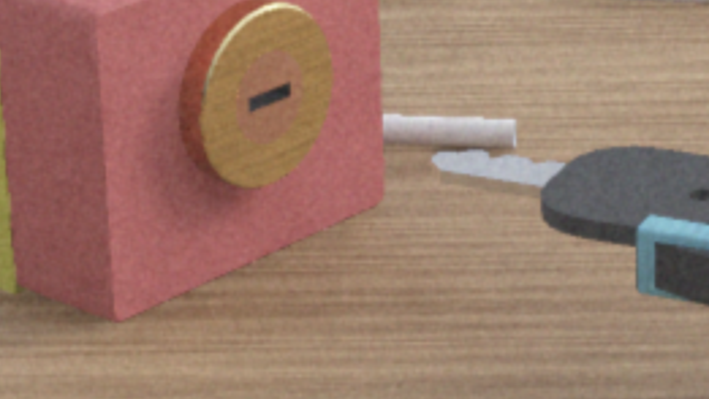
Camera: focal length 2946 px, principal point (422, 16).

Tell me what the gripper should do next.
Swing the held piece's rear end 7° toward the bottom of the picture and 13° nearer to the camera, pivoting on its leading end. Move the held piece 2.1 mm toward the top of the picture and 2.0 mm further from the camera. Then slide it straight in.
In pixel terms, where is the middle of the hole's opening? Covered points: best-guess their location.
(269, 97)
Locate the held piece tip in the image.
(435, 162)
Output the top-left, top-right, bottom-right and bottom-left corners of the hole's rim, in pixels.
(248, 98), (290, 81), (290, 96), (248, 113)
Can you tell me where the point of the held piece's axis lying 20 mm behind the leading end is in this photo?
(560, 182)
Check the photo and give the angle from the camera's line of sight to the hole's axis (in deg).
49
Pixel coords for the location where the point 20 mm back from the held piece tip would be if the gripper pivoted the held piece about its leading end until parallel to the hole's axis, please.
(541, 194)
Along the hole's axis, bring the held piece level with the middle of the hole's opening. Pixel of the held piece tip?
(257, 107)
